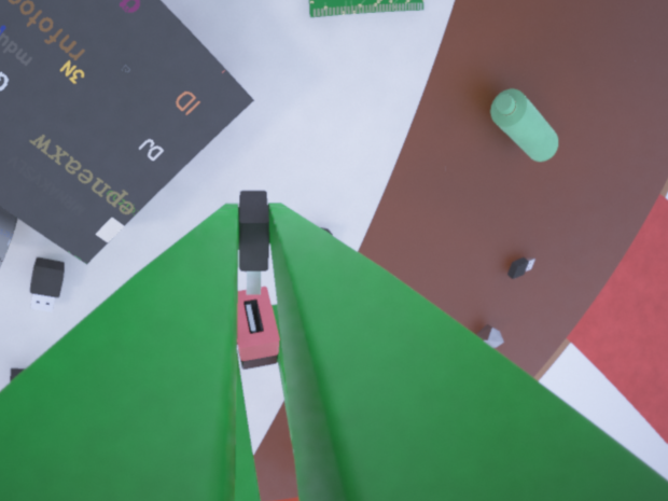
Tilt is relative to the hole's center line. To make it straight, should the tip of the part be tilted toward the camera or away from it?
The tip should be tilted 14° away from the camera.
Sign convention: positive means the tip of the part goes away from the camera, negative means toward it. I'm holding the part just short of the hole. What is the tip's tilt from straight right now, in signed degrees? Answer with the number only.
-14
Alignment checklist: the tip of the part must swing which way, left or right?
right
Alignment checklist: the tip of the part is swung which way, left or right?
left
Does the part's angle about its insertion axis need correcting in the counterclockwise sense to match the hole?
Yes.
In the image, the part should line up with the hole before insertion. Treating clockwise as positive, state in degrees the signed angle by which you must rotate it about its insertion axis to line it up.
-10°
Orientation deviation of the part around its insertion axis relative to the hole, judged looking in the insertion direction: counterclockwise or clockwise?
clockwise
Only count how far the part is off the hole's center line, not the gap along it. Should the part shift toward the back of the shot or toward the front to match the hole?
Toward the front
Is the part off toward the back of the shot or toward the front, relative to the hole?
Toward the back
